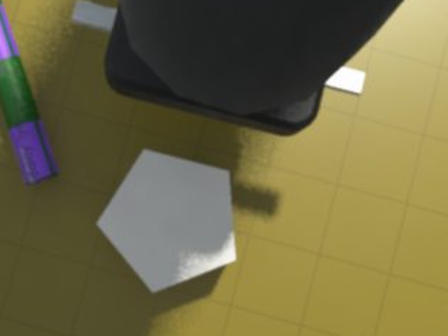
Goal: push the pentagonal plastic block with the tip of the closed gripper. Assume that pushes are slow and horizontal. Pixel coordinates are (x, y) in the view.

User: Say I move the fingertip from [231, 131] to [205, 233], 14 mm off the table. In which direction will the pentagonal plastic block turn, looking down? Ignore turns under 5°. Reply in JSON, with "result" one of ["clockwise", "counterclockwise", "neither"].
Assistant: {"result": "clockwise"}
